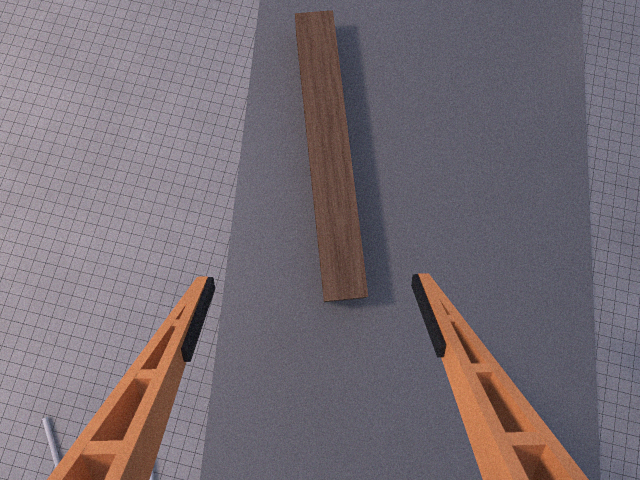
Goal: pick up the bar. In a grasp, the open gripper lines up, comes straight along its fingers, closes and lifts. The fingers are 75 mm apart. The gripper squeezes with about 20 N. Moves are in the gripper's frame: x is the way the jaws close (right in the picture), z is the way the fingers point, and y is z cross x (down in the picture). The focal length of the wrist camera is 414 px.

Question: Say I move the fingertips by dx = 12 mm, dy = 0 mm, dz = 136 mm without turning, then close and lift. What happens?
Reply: The fingers miss it, and close on air.
